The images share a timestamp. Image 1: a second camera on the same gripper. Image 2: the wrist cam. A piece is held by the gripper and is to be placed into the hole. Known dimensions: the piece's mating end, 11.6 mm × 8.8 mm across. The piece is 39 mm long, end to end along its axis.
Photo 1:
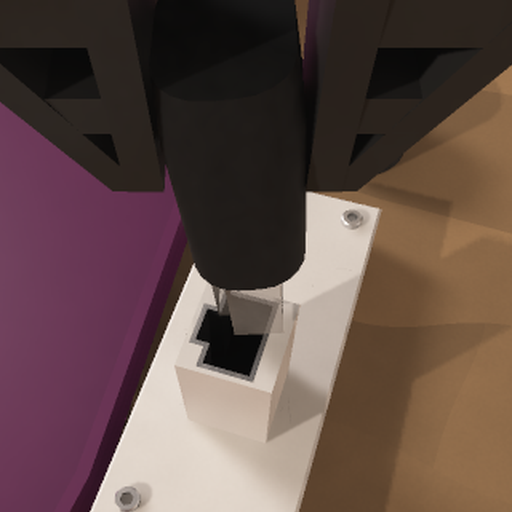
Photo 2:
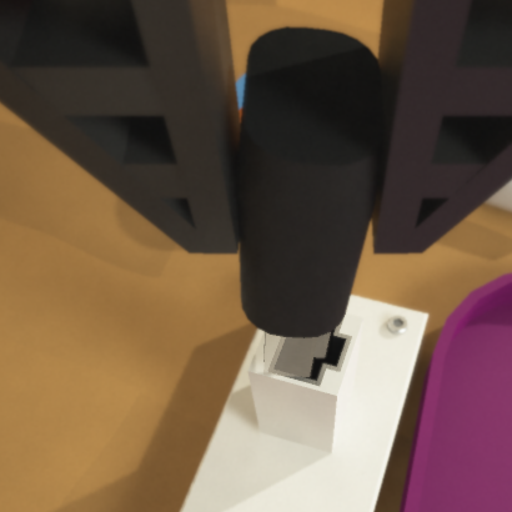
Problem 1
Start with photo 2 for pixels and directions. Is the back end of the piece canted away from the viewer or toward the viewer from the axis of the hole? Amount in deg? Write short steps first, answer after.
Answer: If it were straight, the piece would be seen about 34° from end-on
It's seen about 32° from end-on
Its back end leans 34 - 32 = 2° toward the viewer, so its lower end points away from the viewer
=> 2° toward

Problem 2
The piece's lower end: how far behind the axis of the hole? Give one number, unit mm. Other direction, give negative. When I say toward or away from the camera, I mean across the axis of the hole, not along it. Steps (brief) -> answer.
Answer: Photo 2: lower end at (287, 342), hole at (306, 343)
Photo 1: lower end at (258, 298), hole at (238, 334)
Let g be the gap along the axis, d the offset away from photo 2's camera, and s the offset to the right in photo 2
s ≈ -3.0 mm
In photo 2 it looks 0.3 mm out along the axis: 0.55 g + 0.83 d + 0.03 s = 0.3
In photo 1 it looks 4.9 mm out along the axis: 0.47 g - 0.88 d - 0.03 s = 4.9
Solving: g = 5.0 mm, d = -2.8 mm
=> -2.8

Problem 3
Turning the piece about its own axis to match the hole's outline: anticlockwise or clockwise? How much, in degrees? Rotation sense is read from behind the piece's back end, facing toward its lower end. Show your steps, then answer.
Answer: Across its lower end, its midline runs from (257, 340) to (317, 343)
Matched to the hole, that would run from (259, 332) to (315, 351)
So it's rolled about 17° anticlockwise
=> 17° clockwise

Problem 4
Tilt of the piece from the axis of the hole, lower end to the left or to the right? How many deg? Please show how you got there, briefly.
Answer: Lower end at (287, 342)
30 mm back along its center line: (305, 178)
If it were straight, that would be at (275, 170)
The difference has a component of 29.7 px to the right
At about 10.22 px/mm, that's 29.7 / 10.22 = 2.9 mm
Its back end leans asin(2.9 / 30) = 6° that way, so its lower end points to the left
=> 6° left

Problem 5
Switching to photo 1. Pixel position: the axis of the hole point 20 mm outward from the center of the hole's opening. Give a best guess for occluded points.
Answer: (237, 250)

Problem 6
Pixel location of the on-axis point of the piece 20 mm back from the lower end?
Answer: (245, 197)

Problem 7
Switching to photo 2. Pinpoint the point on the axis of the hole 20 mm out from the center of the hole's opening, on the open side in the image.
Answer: (305, 254)

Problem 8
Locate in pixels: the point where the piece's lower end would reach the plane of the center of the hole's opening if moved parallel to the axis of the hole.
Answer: (288, 359)

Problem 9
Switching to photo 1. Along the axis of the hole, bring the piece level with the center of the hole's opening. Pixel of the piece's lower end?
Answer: (257, 316)

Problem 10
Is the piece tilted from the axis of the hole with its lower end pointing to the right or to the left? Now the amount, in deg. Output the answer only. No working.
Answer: 6° right

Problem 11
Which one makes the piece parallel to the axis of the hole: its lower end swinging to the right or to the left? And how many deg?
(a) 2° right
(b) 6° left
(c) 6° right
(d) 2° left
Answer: b
